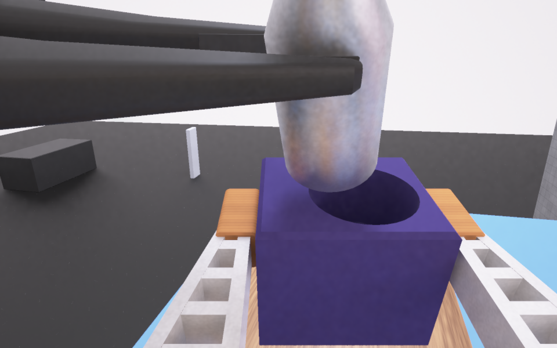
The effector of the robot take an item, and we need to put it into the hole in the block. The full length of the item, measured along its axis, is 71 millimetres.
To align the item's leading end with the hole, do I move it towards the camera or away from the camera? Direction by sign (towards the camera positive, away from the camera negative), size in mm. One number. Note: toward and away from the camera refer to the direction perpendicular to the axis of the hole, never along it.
+0.7
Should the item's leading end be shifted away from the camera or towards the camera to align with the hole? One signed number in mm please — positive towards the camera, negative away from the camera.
+0.7
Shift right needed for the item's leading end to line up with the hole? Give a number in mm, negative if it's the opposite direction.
+9.4
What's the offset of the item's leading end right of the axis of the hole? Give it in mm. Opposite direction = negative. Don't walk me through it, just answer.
-9.4
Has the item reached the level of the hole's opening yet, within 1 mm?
No
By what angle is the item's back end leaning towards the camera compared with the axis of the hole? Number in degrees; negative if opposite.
+21
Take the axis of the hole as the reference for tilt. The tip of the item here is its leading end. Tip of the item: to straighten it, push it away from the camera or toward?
Toward
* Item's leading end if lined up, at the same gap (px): (366, 162)
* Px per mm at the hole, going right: 3.8
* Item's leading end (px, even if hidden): (330, 157)
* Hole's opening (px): (362, 192)
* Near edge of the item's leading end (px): (325, 191)
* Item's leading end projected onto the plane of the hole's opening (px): (327, 186)
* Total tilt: 21°
